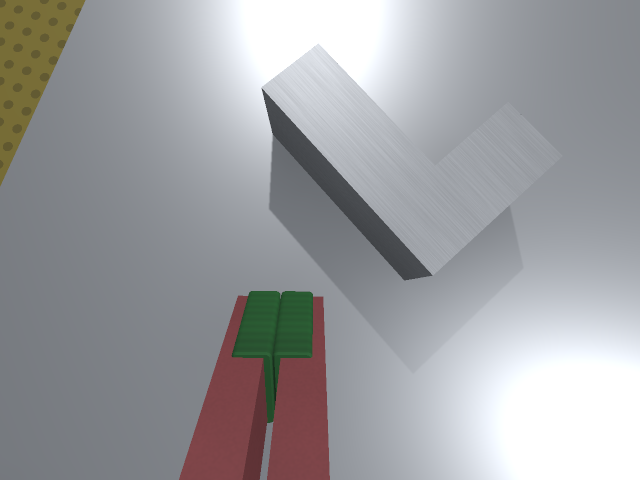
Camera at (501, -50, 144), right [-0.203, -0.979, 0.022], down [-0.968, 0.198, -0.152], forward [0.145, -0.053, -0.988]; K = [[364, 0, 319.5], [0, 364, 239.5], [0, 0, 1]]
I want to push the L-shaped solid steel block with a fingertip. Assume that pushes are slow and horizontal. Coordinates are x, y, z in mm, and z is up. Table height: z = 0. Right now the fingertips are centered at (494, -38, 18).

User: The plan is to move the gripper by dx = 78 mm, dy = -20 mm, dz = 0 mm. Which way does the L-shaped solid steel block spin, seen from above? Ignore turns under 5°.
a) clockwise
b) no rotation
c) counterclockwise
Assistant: a
